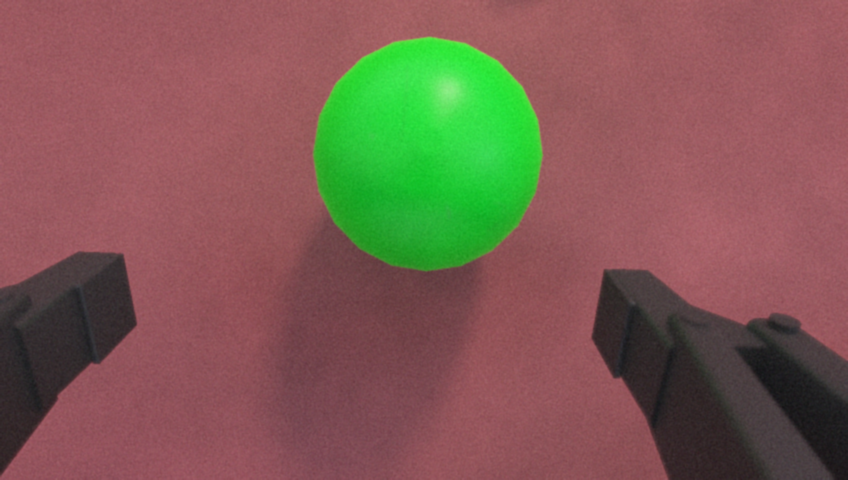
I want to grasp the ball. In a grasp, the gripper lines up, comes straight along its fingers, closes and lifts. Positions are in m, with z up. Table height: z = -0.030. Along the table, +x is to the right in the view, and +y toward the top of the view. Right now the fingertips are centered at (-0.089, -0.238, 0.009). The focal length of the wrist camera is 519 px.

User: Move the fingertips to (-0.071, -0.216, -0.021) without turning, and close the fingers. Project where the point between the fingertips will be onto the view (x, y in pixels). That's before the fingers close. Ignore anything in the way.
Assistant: (441, 201)

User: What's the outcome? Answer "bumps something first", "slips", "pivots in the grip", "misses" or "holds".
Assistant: holds

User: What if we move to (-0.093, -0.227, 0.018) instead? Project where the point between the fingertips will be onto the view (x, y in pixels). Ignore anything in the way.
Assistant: (342, 244)
